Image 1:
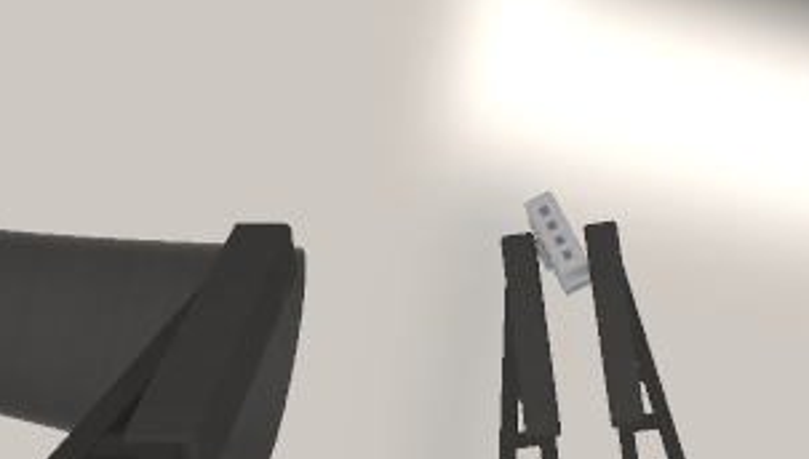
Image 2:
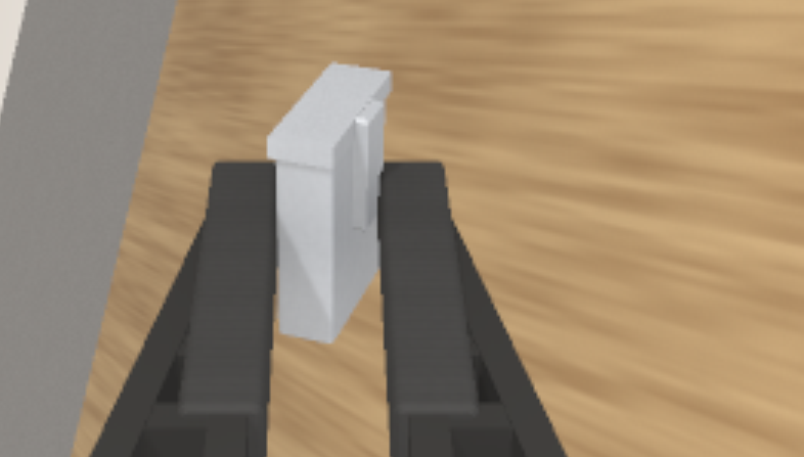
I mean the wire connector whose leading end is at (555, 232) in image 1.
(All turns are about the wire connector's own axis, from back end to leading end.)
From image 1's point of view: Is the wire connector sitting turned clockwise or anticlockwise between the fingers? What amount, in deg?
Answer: 19.9° anticlockwise

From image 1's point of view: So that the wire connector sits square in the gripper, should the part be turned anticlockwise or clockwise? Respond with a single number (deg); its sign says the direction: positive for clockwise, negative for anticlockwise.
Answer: 19.9

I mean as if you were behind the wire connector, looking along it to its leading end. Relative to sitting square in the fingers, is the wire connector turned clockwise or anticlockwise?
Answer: Clockwise
